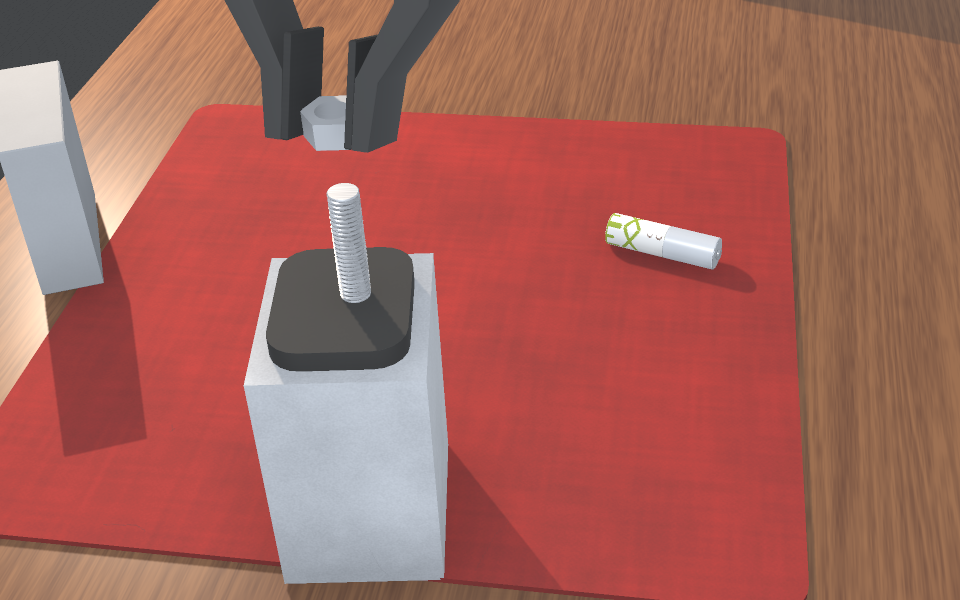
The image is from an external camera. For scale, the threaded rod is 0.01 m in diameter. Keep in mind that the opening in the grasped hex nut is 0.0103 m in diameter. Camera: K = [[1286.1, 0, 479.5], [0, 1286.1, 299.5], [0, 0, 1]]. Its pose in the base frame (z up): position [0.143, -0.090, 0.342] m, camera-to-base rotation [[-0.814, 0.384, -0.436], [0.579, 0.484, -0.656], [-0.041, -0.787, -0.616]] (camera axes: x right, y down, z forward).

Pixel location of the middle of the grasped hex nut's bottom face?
(335, 136)
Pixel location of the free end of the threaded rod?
(342, 191)
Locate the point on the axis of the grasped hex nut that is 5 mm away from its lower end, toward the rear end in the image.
(333, 120)
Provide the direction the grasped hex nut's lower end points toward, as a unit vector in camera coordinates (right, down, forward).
[0.05, 0.78, 0.62]
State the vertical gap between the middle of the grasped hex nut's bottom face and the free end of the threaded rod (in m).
0.0189 m
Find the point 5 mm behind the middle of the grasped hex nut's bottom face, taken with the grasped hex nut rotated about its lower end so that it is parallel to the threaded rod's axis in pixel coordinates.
(333, 120)
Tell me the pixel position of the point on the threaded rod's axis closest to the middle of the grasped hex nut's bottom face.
(335, 135)
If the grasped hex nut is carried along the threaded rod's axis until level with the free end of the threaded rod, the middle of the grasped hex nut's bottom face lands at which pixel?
(342, 191)
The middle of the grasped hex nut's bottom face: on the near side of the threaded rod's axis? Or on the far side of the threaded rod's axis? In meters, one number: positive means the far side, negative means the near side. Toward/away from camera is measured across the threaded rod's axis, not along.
0.0000
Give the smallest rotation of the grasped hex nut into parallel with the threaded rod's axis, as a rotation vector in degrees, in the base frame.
[0, -1, 0]
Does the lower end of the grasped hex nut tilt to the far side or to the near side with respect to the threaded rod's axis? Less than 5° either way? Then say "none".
none
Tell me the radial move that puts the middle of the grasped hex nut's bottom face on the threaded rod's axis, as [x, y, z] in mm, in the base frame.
[0.0, 0.0, 0.0]
